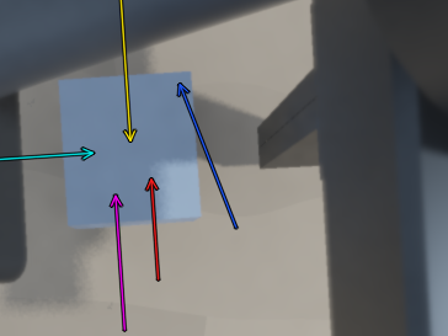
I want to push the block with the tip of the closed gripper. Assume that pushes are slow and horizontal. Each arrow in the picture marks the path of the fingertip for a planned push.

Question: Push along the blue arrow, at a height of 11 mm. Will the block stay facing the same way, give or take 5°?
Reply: No.

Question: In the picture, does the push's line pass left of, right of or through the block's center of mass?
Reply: Right of it

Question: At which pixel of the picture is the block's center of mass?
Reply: (130, 155)
